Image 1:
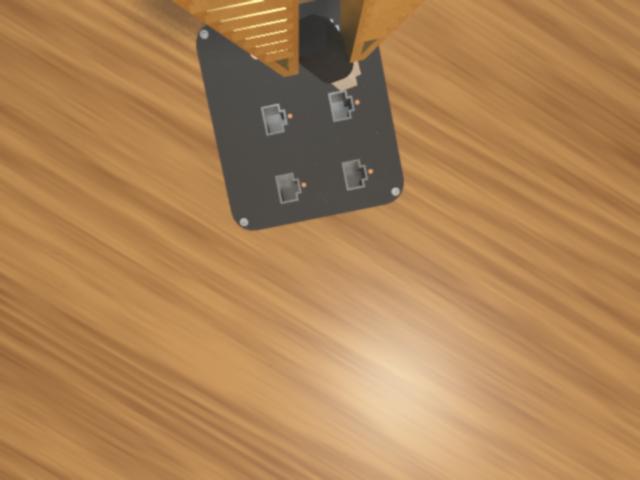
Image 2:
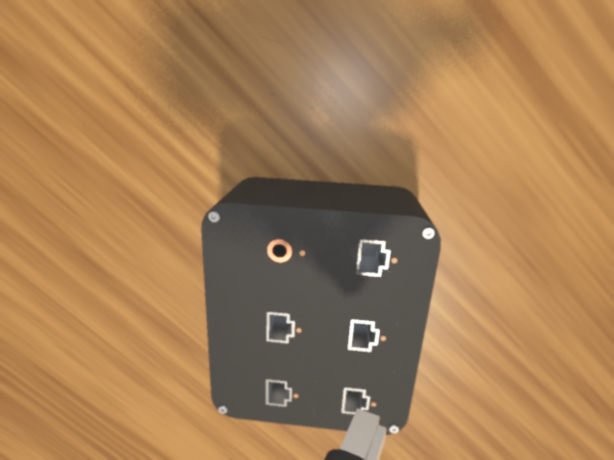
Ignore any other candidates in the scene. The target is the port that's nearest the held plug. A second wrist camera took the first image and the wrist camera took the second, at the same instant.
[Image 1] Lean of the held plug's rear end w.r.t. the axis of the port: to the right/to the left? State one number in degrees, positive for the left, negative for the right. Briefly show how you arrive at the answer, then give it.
Leading end at (345, 73)
30 mm back along its center line: (320, 47)
If it were straight, that would be at (352, 37)
The difference has a component of 30.1 px to the left
At about 3.25 px/mm, that's 30.1 / 3.25 = 9.3 mm
Its rear end leans asin(9.3 / 30) = 18° that way, so its leading end points to the right
So: 18
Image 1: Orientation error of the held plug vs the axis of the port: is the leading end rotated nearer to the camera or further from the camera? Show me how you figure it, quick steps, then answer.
Leading end at (345, 73)
30 mm back along its center line: (320, 47)
If it were straight, that would be at (352, 37)
The difference has a component of 13.5 px nearer to the camera
At about 3.33 px/mm, that's 13.5 / 3.33 = 4.1 mm
Its rear end leans asin(4.1 / 30) = 8° that way, so its leading end points further from the camera
So: further
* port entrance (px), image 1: (339, 105)
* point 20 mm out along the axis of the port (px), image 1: (342, 93)
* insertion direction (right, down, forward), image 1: [0.00, -0.06, 1.00]
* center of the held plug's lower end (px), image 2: (367, 426)
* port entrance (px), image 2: (361, 335)
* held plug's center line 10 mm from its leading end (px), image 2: (356, 455)
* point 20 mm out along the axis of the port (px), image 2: (363, 370)
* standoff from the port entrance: 43.4 mm
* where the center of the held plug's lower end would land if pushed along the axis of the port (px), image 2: (361, 335)
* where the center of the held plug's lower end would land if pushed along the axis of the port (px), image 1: (339, 105)
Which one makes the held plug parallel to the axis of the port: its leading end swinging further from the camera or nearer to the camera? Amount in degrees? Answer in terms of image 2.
nearer, 2°
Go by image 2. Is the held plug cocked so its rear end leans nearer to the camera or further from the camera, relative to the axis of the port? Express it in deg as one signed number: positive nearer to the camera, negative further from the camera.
2
